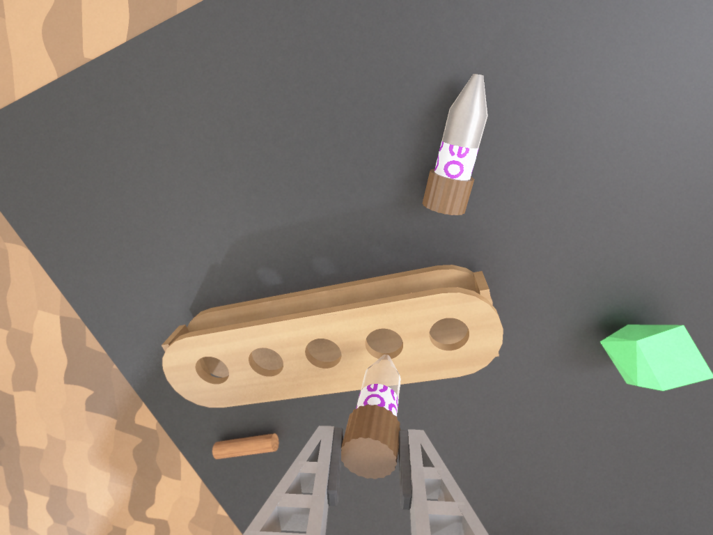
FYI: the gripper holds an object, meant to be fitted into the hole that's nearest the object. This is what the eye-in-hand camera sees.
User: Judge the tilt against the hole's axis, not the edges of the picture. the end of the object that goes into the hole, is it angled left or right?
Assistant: right
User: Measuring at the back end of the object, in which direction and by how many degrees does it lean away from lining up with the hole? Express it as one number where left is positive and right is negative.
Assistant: +4°
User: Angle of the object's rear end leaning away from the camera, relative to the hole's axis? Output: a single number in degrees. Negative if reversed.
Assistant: 0
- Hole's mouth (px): (384, 344)
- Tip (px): (386, 357)
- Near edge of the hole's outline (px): (385, 328)
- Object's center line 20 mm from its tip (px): (378, 401)
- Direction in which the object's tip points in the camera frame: [0.18, -0.42, 0.89]
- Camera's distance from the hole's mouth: 14.1 cm
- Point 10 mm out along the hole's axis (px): (382, 363)
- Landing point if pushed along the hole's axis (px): (386, 344)
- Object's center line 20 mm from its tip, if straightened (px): (383, 402)
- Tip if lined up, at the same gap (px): (383, 357)
